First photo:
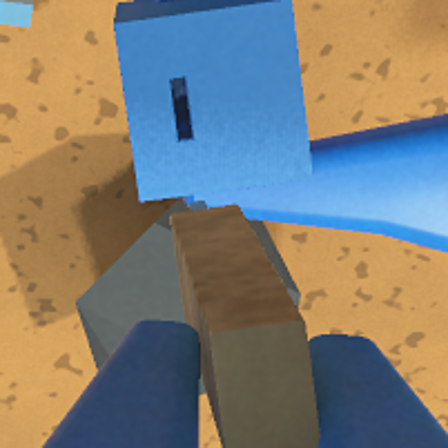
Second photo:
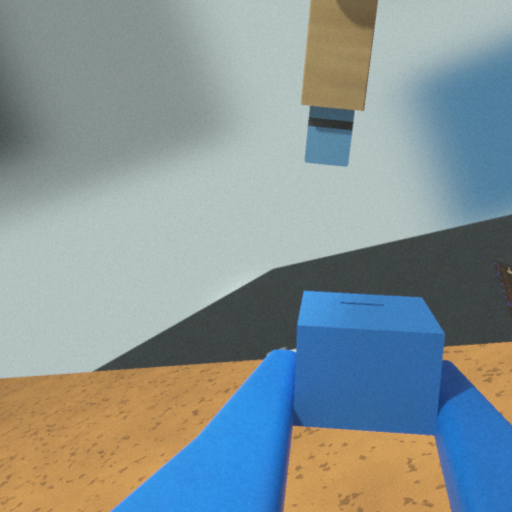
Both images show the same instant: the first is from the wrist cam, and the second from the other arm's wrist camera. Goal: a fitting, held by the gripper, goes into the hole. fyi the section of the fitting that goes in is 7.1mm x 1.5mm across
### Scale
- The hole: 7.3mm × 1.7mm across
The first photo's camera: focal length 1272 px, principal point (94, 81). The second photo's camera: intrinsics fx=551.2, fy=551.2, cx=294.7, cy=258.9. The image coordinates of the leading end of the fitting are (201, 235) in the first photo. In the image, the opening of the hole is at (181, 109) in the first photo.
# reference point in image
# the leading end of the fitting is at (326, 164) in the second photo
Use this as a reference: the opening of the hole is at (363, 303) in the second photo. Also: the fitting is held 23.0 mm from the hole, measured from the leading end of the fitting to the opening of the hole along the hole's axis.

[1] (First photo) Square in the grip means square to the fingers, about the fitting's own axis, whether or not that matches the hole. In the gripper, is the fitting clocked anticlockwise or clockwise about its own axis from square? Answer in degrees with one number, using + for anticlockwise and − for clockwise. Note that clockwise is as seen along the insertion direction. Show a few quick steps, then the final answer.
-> Across its leading end, its midline runs from (193, 236) to (208, 233)
Square in the fingers, that would run from (193, 234) to (208, 235)
So it's rolled about 12° anticlockwise
=> 12
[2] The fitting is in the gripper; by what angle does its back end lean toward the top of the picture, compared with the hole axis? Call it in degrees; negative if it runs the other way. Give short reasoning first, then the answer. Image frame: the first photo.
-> Leading end at (201, 235)
30 mm back along its center line: (242, 337)
If it were straight, that would be at (215, 364)
The difference has a component of 26.2 px toward the top of the picture
At about 12.39 px/mm, that's 26.2 / 12.39 = 2.1 mm
Its back end leans asin(2.1 / 30) = 4° that way, so its leading end points toward the bottom of the picture
=> 4
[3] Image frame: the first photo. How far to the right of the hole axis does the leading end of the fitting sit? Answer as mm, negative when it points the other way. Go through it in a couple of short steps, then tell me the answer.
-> Leading end at (201, 235), hole at (181, 109)
Gap along the axis ≈ 23.0 mm
Pushed straight in, it lands at (193, 170)
Its miss has a component of 13.6 px to the right
Scale that way ≈ 8.66 px/mm
Offset = 13.6 / 8.66 = 1.6 mm
=> 1.6
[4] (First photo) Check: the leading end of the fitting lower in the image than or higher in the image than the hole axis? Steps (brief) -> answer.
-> Leading end at (201, 235), hole at (181, 109)
Gap along the axis ≈ 23.0 mm
Pushed straight in, it lands at (193, 170)
Its miss has a component of 61.2 px toward the bottom of the picture
Scale that way ≈ 8.37 px/mm
Offset = 61.2 / 8.37 = 7.3 mm
=> lower
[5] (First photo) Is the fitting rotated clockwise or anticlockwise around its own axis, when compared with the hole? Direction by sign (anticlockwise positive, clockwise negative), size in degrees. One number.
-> 0
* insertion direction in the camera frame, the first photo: [0.04, -0.21, 0.98]
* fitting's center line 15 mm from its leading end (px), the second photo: (336, 67)
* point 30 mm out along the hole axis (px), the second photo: (375, 122)
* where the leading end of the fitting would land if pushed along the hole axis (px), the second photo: (319, 301)
